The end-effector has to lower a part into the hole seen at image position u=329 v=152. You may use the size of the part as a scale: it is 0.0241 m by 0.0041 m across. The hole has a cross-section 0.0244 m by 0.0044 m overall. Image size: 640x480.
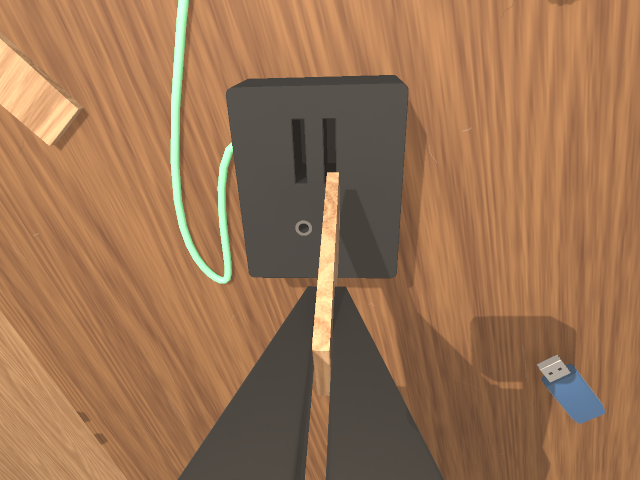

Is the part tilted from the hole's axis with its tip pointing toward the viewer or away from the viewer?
Toward
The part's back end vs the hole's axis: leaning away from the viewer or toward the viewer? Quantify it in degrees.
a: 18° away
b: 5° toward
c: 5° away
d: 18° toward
a
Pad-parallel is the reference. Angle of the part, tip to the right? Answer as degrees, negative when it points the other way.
1
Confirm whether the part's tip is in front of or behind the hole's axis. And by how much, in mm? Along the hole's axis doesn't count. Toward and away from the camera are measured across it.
Behind, 14.4 mm
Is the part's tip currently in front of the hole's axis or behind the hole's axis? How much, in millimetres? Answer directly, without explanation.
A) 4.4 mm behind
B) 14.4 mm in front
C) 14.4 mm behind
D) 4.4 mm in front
C
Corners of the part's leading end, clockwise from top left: [327, 172], [338, 172], [340, 223], [329, 222]
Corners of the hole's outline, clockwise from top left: [322, 119], [335, 118], [336, 183], [324, 183]
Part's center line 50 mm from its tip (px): [326, 312]
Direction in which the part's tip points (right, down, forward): [0.06, -0.71, 0.70]
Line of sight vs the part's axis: 40°
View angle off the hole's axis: 15°
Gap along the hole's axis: 10.1 mm
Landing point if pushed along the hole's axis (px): [334, 189]
